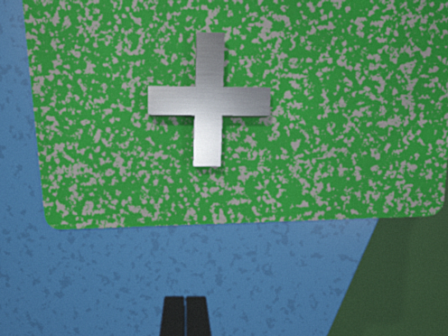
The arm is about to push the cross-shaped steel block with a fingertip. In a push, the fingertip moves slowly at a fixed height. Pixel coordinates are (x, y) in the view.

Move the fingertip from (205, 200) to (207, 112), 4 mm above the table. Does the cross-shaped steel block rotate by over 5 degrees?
No.
